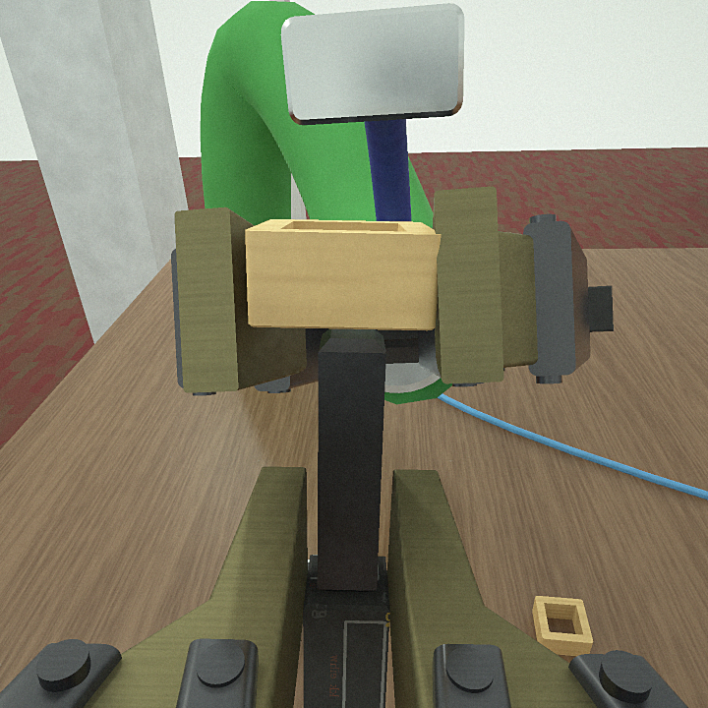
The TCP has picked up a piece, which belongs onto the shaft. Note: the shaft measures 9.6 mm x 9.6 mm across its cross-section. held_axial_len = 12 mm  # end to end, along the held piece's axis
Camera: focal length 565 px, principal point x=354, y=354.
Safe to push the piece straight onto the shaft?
Yes. It's lined up and straight, so guide it straight on.
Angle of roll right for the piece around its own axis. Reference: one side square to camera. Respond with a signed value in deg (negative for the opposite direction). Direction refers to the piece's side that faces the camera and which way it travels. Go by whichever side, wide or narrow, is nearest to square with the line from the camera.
-1
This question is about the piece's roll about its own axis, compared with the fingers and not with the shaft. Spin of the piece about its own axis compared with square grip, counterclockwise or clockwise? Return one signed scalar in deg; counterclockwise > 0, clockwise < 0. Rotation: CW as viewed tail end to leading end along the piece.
6
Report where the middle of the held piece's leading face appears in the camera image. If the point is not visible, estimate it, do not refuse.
x=343, y=309
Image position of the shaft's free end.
x=352, y=333
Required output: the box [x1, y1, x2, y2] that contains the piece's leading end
[246, 292, 436, 331]
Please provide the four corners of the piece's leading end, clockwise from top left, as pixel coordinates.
x=273, y=292, x=416, y=295, x=436, y=331, x=246, y=327
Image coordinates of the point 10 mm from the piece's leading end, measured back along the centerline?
x=344, y=237
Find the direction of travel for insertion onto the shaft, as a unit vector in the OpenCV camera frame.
[-0.02, 0.96, 0.29]
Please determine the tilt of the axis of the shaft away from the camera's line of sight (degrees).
75
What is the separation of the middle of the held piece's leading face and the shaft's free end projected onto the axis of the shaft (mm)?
4
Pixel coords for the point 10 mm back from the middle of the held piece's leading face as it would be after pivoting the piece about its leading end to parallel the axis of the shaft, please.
x=344, y=237
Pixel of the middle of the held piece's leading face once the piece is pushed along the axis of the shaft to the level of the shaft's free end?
x=343, y=336
